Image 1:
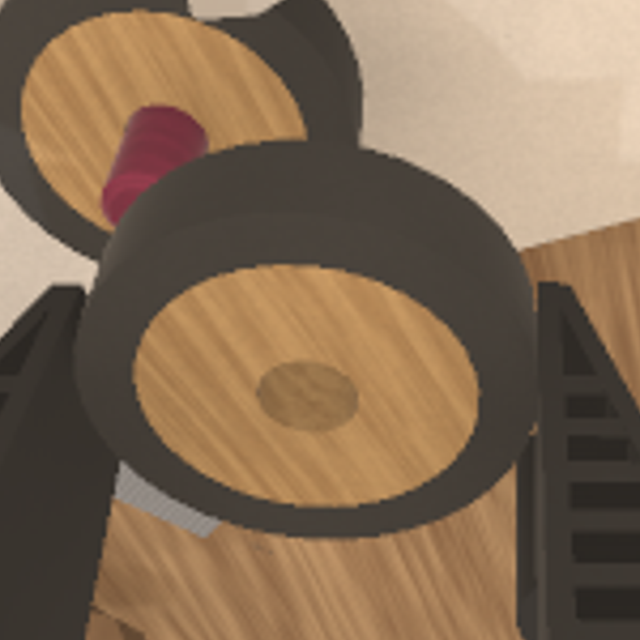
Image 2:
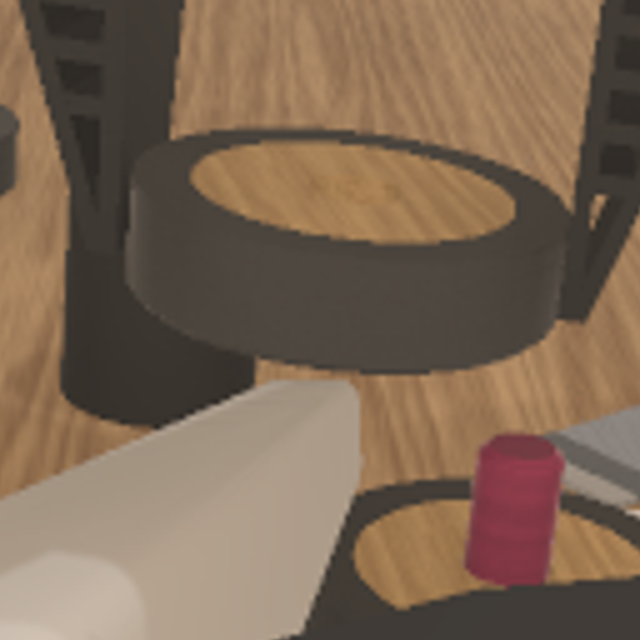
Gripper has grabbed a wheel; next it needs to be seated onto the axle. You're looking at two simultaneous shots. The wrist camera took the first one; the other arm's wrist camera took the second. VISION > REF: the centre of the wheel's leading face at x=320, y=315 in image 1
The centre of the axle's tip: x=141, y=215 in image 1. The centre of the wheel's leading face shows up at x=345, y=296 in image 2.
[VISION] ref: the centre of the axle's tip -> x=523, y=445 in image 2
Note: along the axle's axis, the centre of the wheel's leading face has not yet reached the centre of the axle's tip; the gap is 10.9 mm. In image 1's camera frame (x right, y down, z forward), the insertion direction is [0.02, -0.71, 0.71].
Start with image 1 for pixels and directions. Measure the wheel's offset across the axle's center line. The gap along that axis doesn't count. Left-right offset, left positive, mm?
-17.8 mm

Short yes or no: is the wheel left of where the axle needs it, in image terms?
No

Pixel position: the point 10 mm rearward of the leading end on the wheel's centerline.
x=308, y=395

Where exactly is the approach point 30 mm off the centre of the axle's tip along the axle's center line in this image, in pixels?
x=61, y=452

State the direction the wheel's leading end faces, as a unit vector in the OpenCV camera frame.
[0.02, -0.71, 0.71]

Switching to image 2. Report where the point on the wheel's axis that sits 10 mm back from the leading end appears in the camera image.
x=355, y=191

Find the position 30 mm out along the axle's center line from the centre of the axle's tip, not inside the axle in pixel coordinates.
x=566, y=131

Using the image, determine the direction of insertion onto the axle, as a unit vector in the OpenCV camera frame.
[-0.15, 0.92, 0.36]

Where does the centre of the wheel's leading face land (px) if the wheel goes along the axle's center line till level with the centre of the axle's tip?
x=334, y=406

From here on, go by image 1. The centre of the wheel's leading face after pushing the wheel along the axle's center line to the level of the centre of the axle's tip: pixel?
x=332, y=239

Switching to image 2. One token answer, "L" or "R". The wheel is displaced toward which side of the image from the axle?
L
